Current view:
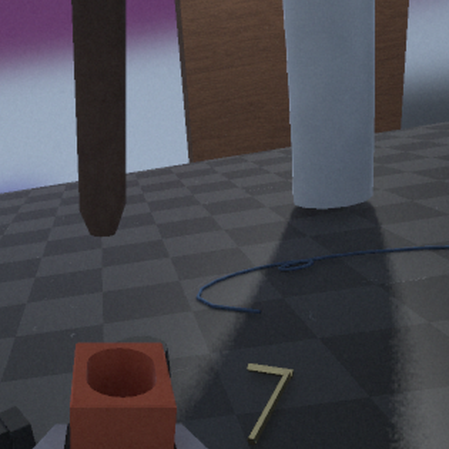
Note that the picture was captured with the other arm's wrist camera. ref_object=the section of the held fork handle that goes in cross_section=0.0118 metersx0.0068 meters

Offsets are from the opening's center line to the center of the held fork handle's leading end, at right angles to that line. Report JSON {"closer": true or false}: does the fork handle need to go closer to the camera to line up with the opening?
{"closer": false}
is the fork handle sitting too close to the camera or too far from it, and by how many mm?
too close to the camera, 4.1 mm
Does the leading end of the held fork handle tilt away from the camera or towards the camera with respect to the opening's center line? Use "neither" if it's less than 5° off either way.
neither
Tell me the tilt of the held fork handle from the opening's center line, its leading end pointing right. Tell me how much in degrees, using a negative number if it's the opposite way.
1
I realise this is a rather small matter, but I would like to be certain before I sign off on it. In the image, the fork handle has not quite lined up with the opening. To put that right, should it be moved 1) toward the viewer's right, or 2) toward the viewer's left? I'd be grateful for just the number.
1
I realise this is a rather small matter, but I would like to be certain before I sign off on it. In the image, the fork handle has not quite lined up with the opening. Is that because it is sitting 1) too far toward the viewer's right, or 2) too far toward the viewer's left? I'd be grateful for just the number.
2
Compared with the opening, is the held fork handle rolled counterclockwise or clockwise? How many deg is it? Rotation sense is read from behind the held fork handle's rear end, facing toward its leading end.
clockwise, 7°
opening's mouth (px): (120, 370)
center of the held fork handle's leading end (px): (103, 230)
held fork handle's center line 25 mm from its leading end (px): (100, 56)
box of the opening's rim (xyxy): [86, 348, 156, 397]
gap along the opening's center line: 2.82 cm
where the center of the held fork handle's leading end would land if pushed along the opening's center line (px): (103, 381)
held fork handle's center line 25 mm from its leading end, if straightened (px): (104, 56)
